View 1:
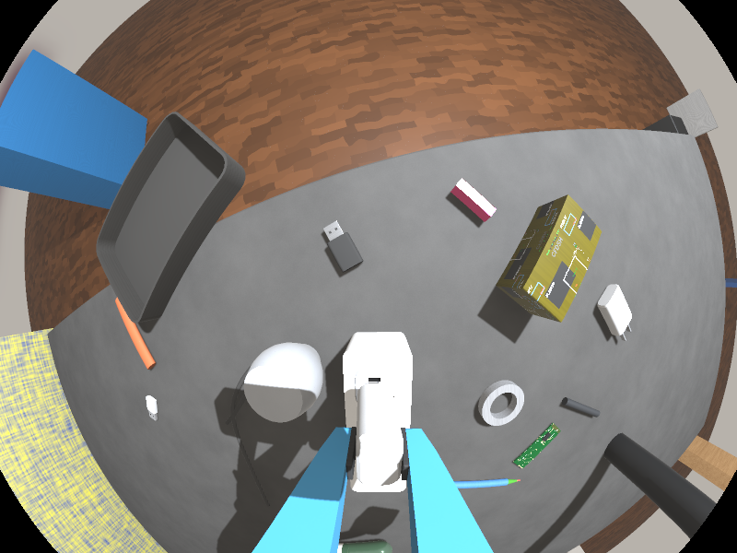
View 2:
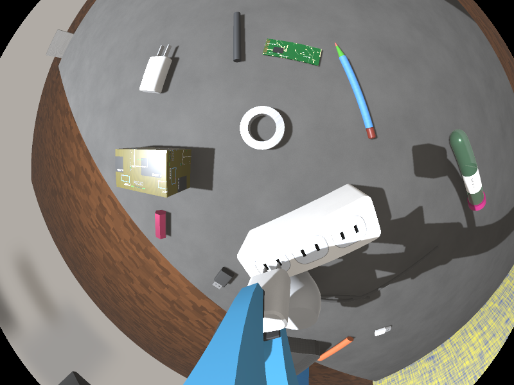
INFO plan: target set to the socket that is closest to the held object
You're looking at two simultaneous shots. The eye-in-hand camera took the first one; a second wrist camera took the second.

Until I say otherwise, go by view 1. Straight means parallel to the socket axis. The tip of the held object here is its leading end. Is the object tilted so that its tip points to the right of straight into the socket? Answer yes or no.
no

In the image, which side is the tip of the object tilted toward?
Left

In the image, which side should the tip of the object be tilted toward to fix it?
Right
